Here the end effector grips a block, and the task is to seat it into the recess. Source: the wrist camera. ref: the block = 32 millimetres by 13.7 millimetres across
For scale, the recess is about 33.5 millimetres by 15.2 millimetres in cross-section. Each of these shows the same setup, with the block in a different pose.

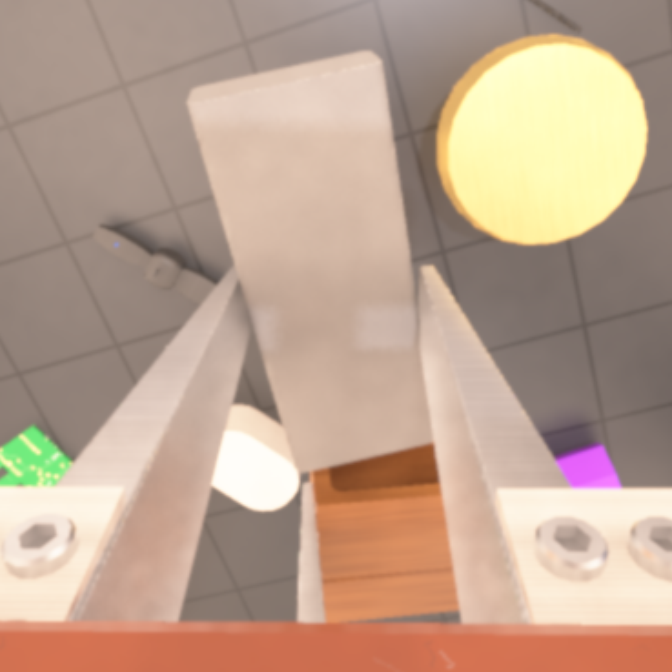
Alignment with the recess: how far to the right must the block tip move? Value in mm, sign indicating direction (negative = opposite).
8.2
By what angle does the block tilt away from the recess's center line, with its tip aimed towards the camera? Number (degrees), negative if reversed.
-4.4
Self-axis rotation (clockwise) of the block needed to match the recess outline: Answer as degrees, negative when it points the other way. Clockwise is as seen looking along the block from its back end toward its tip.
1.0
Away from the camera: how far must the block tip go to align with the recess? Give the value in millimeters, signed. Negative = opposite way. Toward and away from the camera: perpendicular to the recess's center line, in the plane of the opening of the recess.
6.6
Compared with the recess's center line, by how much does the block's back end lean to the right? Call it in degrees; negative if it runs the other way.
-9.7
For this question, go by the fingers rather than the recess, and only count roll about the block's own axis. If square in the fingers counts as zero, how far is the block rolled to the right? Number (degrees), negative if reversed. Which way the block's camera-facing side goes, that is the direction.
8.5
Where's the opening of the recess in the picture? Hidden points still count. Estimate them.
(396, 465)
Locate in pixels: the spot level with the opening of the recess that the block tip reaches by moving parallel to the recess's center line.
(362, 482)

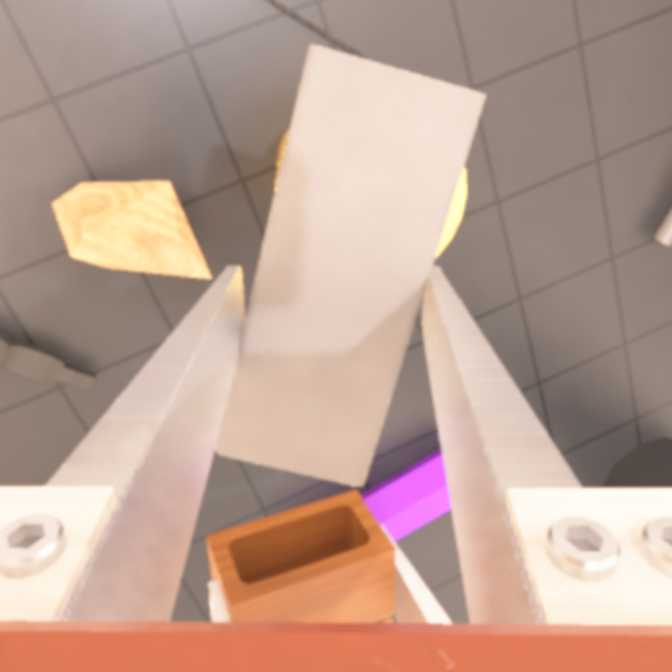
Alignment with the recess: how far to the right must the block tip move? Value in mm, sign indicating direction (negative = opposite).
0.7
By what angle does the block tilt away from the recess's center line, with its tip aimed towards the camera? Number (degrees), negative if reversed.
8.5
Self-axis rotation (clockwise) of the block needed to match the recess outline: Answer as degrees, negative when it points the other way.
-24.3
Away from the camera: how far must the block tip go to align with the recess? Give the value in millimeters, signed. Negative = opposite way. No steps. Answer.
7.2
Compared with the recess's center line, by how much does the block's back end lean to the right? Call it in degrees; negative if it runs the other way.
16.3
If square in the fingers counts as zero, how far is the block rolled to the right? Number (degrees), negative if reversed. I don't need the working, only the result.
1.4
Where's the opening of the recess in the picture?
(299, 542)
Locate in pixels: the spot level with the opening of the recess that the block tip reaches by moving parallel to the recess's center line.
(297, 565)

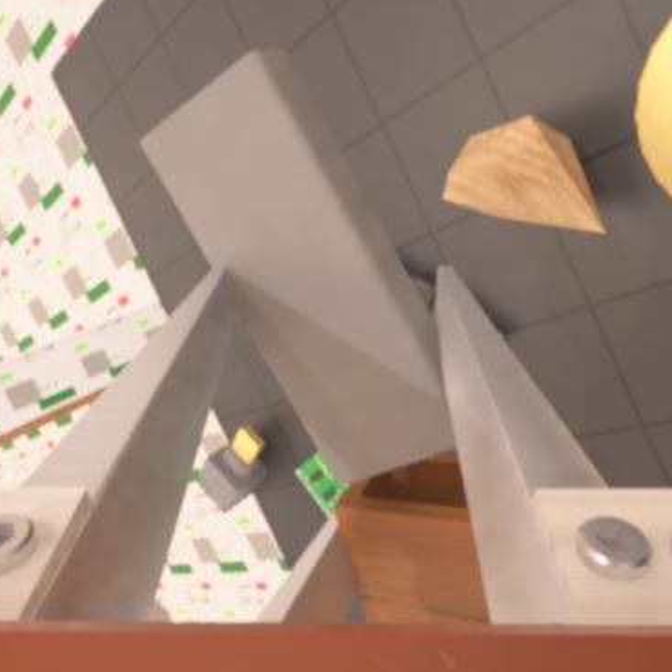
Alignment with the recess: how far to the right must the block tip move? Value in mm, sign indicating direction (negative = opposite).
4.5
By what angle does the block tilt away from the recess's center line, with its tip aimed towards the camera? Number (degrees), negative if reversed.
10.7
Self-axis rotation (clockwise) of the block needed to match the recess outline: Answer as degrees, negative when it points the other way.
8.2
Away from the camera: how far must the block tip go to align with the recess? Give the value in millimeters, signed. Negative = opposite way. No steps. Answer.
2.2
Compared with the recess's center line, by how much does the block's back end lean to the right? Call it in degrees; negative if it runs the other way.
-15.3
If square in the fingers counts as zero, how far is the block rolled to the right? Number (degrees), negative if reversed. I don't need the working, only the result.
-24.3
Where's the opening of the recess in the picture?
(440, 482)
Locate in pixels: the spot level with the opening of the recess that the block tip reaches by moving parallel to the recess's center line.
(421, 493)

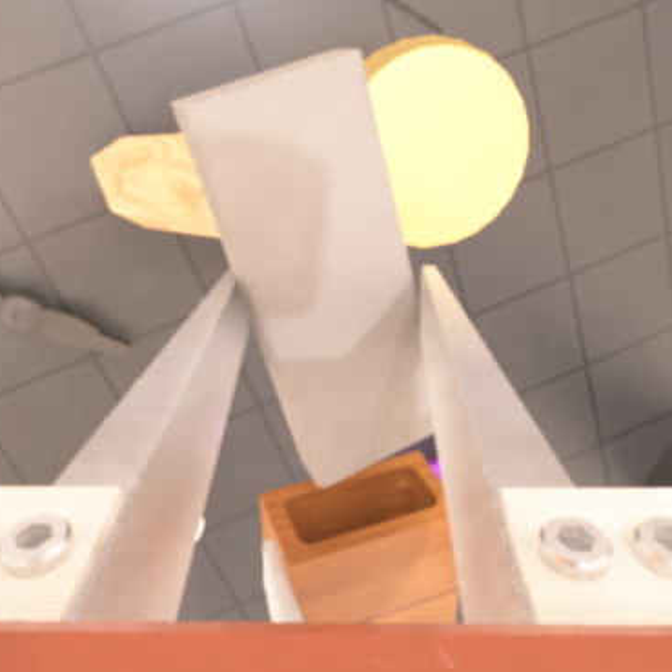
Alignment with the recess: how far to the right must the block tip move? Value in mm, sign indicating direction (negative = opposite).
-2.7
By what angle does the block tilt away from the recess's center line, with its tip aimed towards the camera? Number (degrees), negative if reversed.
-1.0
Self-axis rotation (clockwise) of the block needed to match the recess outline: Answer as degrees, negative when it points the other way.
1.6
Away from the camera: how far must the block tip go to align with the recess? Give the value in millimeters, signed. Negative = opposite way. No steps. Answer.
-4.7
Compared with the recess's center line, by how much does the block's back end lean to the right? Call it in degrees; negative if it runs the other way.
-14.1
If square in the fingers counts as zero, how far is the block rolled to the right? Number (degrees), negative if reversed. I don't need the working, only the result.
24.2
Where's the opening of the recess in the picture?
(361, 502)
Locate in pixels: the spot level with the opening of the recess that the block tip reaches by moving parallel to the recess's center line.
(372, 488)

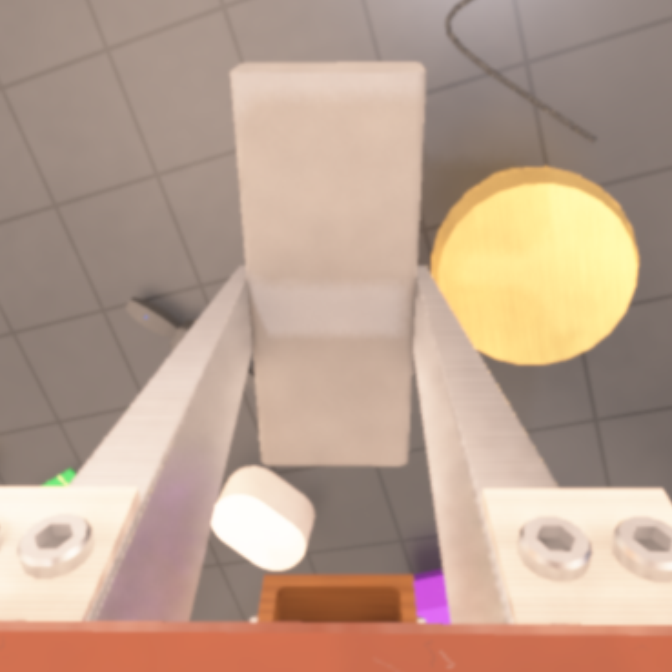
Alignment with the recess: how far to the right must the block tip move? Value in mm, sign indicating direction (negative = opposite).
0.0
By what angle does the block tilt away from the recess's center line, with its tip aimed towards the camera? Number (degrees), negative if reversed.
0.0
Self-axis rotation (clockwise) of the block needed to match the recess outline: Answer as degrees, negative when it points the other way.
0.0
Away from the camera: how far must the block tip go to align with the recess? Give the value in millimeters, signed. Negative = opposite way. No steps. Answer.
0.0
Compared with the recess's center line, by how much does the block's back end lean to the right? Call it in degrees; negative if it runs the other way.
0.0
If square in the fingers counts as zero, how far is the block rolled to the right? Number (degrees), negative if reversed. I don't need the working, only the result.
0.0
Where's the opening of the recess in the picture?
(337, 609)
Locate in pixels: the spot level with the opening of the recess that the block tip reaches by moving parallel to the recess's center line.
(337, 609)

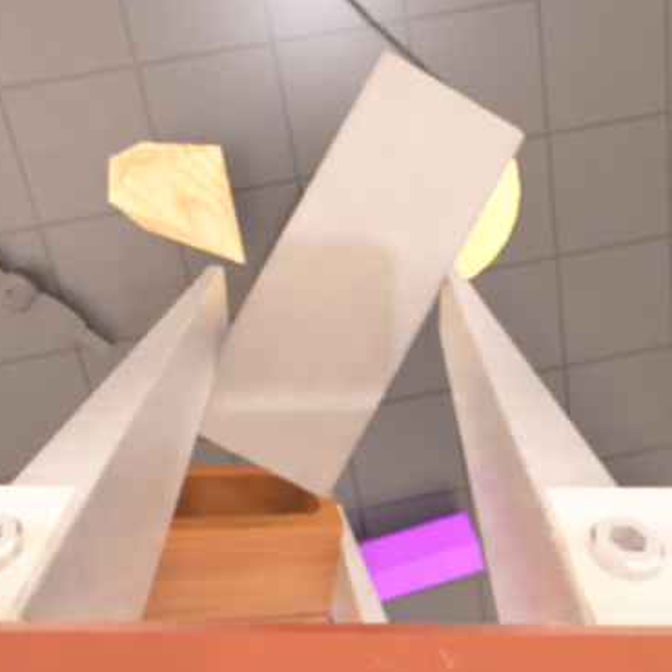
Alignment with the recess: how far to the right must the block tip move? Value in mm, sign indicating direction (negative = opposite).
-1.7
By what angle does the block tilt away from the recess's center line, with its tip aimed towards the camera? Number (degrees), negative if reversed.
18.2
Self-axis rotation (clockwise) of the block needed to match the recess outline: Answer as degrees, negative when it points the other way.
-13.7
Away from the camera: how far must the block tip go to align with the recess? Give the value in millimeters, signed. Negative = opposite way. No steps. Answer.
10.4
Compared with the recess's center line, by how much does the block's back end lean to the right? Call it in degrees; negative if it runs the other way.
22.6
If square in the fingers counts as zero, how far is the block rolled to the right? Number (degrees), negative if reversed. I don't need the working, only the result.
7.5
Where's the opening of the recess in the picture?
(242, 494)
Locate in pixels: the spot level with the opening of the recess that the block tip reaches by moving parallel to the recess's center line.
(247, 525)

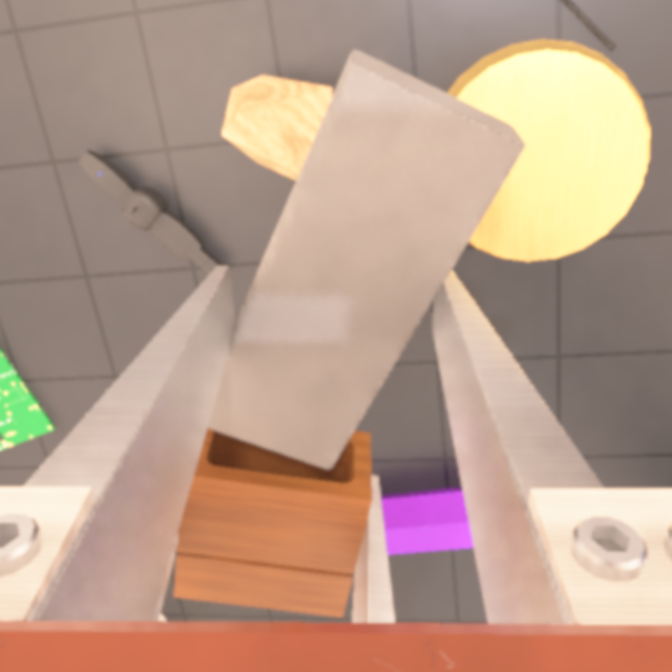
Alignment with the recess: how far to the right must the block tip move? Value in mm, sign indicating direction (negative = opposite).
3.9
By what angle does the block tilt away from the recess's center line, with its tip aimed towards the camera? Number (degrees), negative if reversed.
-2.8
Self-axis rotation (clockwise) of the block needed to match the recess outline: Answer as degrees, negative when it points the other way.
0.0
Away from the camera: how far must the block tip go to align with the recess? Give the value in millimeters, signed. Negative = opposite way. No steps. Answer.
-0.6
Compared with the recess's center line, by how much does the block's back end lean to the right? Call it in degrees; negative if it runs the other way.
14.7
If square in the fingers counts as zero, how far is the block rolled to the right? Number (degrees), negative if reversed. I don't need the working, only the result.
-1.0
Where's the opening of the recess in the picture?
(283, 452)
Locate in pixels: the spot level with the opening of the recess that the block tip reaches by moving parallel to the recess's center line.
(266, 448)

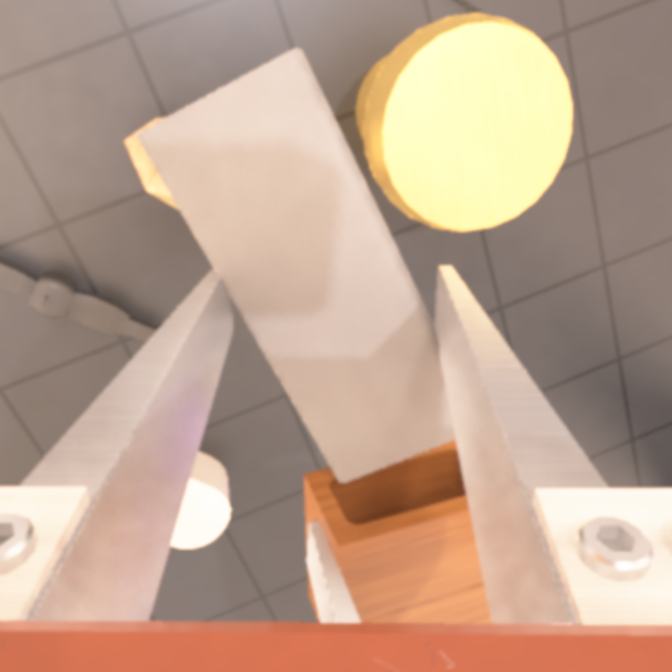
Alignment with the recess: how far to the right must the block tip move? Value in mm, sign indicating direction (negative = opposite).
1.2
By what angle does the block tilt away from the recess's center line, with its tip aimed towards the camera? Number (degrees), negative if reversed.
3.1
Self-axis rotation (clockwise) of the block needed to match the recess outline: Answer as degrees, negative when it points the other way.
-21.1
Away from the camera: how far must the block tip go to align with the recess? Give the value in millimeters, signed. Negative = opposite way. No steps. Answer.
-2.4
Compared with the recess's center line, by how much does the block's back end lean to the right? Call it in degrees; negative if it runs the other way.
-26.5
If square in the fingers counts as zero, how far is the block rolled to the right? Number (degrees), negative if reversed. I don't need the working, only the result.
-1.4
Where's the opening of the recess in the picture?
(408, 484)
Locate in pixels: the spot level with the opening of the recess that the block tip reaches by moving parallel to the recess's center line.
(403, 476)
